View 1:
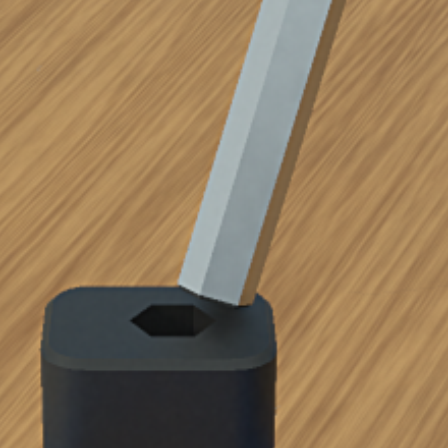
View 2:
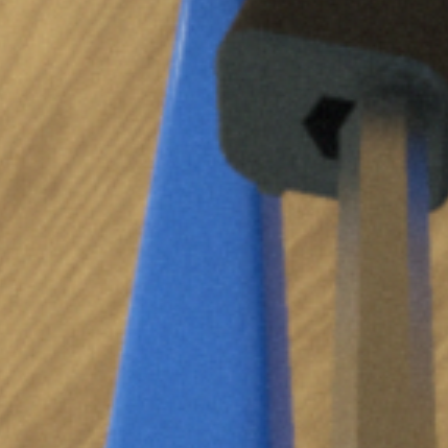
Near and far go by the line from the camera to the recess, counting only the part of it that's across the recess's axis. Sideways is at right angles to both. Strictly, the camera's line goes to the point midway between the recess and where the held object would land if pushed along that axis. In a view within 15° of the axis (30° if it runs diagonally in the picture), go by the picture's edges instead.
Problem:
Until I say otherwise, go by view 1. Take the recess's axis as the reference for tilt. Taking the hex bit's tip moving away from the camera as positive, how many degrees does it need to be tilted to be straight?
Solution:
16°
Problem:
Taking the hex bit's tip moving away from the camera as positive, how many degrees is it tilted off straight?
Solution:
-16°
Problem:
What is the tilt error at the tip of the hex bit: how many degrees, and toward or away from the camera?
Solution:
16° toward the camera
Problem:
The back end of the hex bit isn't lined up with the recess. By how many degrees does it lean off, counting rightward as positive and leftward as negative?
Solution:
+16°
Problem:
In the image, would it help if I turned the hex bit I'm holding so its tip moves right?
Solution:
Yes
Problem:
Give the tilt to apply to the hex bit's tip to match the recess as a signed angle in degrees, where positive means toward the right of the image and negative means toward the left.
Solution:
+16°
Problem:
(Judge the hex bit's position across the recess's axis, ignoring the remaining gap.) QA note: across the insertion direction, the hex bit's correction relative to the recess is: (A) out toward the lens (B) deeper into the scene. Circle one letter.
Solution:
A
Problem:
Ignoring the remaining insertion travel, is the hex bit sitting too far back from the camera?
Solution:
Yes.
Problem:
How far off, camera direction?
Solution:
2 mm too far from the camera.
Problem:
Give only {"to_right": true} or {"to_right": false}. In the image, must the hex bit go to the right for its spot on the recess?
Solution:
{"to_right": false}
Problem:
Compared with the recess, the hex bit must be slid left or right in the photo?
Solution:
Left
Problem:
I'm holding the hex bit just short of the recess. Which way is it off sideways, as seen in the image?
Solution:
Right.
